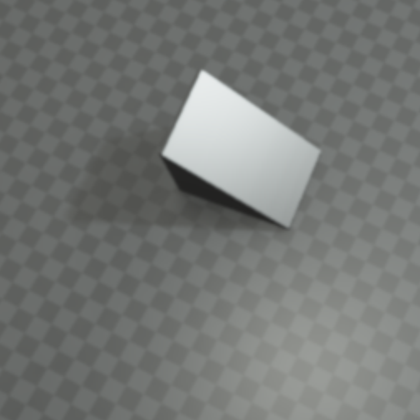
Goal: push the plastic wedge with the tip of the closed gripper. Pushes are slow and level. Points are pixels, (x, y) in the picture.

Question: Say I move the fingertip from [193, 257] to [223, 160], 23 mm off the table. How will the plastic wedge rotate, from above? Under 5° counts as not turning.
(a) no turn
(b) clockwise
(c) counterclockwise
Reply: a
